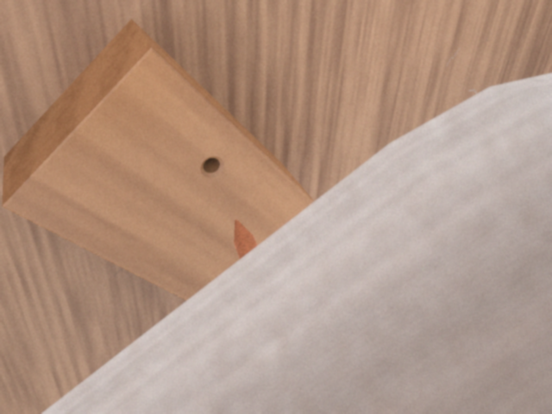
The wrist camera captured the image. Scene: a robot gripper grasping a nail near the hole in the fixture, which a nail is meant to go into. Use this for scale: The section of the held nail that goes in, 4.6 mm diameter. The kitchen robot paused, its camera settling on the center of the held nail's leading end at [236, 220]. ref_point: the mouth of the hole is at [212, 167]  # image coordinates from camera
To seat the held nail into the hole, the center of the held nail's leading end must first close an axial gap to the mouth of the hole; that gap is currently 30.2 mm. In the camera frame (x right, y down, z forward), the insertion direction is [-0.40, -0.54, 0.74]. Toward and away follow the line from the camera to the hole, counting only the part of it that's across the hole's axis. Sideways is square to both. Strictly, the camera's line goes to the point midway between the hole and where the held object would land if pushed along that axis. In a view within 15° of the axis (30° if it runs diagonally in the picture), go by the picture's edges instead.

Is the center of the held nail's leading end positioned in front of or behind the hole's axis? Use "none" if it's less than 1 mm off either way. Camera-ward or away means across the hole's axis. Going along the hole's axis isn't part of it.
in front

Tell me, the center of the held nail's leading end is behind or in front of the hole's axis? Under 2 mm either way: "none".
in front

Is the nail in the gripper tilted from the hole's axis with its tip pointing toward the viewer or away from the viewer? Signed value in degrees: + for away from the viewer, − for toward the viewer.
-2

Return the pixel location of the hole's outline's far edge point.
[216, 173]

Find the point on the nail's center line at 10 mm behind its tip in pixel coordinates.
[247, 250]

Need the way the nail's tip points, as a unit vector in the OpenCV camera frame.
[-0.31, -0.62, 0.72]

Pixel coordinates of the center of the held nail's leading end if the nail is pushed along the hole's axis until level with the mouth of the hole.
[199, 159]

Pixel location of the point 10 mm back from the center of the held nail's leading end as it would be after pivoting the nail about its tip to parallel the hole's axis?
[252, 246]
